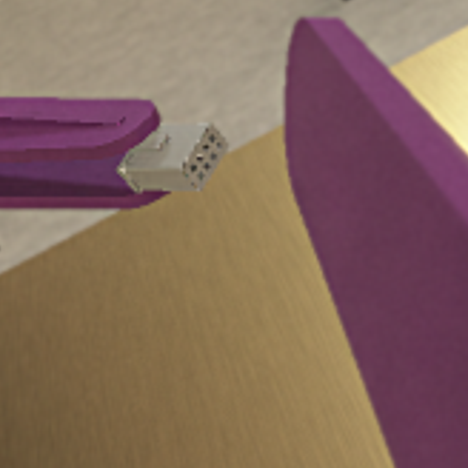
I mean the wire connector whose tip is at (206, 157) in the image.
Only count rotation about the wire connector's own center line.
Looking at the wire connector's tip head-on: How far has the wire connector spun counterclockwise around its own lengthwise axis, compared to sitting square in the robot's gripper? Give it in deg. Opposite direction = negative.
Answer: 13
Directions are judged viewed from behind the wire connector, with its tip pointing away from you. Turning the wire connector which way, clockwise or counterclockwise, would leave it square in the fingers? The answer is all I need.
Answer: counterclockwise
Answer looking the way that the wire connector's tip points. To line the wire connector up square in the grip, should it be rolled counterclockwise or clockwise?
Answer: counterclockwise
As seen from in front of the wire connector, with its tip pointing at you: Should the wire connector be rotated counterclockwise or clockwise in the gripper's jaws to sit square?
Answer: clockwise
